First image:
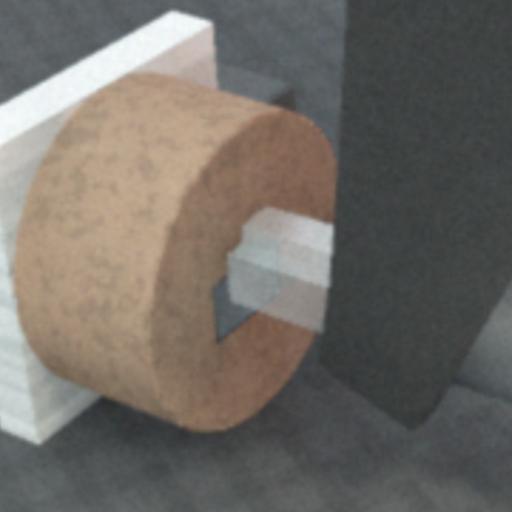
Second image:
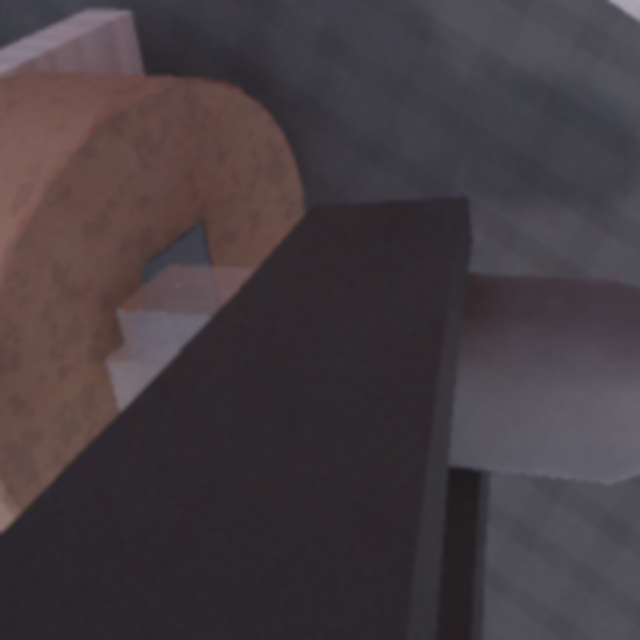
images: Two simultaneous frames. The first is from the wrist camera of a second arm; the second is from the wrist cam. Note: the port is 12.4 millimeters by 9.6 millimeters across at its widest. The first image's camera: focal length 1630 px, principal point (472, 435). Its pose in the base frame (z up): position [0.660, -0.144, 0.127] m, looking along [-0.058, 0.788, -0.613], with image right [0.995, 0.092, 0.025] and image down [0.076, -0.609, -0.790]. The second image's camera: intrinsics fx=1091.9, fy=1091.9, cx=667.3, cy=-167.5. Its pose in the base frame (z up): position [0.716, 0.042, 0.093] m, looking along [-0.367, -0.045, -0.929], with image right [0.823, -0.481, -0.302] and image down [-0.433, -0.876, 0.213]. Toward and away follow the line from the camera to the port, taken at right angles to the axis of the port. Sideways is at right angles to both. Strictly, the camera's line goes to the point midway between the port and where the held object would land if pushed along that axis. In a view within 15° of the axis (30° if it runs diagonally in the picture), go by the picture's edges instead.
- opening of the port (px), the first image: (247, 289)
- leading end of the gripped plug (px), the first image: (254, 254)
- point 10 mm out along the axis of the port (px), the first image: (315, 314)
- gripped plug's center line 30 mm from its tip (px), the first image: (479, 328)
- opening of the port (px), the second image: (185, 303)
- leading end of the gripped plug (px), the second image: (155, 343)
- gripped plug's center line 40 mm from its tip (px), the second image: (560, 374)
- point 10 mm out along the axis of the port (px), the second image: (272, 314)
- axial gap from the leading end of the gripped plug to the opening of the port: 0.002 m
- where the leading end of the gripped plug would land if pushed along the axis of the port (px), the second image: (142, 341)
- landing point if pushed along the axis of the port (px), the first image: (244, 250)

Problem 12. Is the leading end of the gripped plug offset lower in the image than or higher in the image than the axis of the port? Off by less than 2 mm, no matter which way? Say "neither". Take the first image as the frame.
higher

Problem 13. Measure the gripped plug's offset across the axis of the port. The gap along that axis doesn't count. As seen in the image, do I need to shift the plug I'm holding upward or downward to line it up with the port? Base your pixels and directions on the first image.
downward

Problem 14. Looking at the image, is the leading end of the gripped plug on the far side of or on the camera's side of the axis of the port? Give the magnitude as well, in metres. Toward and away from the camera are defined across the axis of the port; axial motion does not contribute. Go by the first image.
camera's side, 0.003 m

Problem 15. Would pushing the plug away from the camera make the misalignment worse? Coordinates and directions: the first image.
No

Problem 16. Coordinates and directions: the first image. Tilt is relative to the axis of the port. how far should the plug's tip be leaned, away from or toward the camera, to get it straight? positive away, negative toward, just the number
+3°

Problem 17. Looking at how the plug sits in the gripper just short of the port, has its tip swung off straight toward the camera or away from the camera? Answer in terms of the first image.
Its tip has swung 3° toward the camera.

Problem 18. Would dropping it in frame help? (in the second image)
No
